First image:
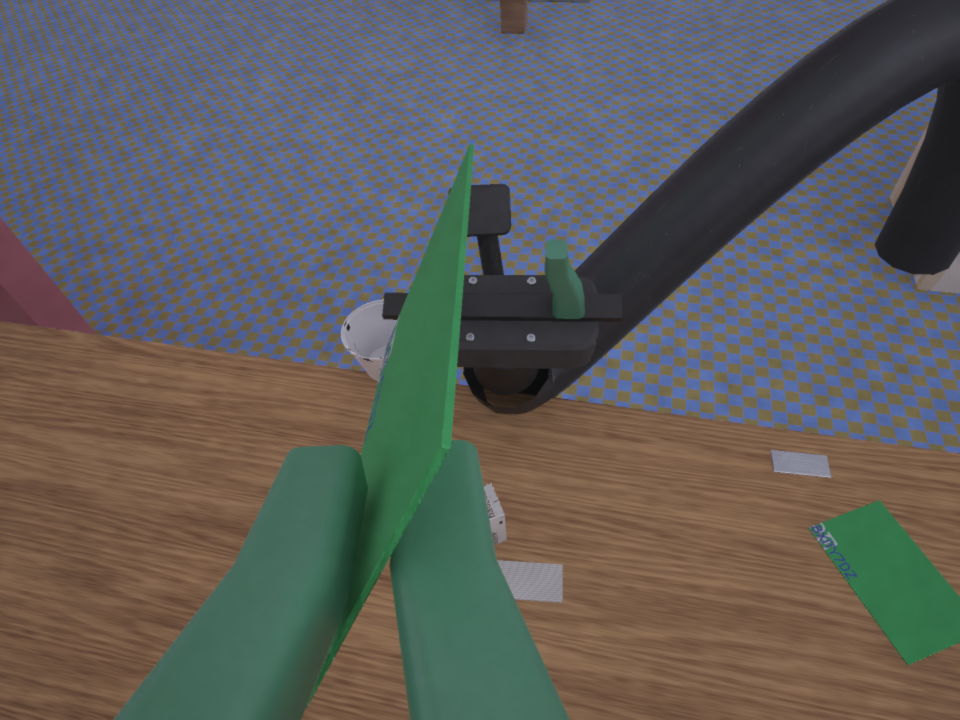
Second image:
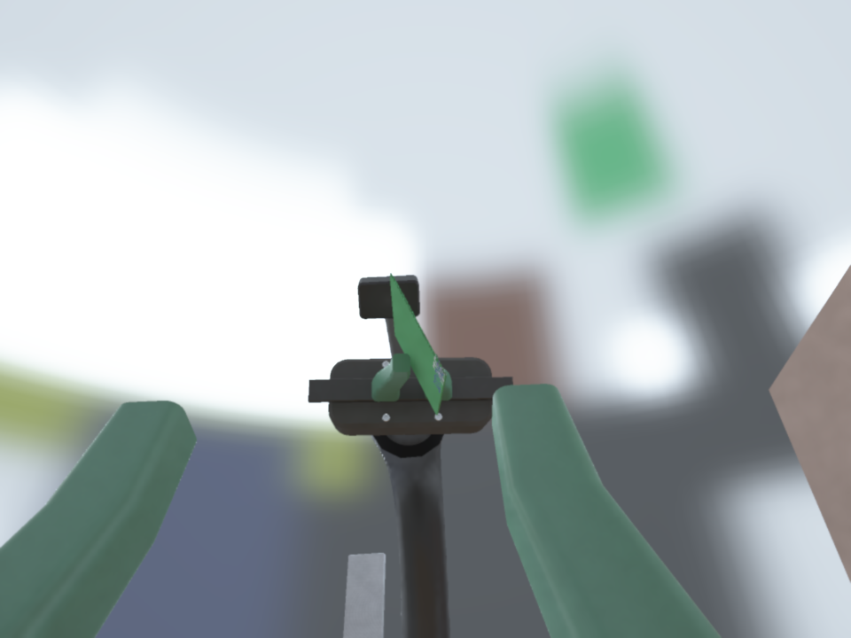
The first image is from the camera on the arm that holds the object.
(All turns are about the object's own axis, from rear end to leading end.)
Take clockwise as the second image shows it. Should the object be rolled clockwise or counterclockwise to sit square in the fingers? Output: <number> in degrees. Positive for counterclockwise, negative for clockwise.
-25.6
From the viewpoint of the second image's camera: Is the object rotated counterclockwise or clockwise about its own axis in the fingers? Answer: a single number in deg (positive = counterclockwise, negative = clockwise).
25.6
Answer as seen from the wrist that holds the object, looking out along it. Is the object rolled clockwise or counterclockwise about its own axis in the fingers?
Clockwise
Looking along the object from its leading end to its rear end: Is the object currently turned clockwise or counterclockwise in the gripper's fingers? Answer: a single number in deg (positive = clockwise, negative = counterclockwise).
-25.6
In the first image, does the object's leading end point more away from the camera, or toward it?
Away
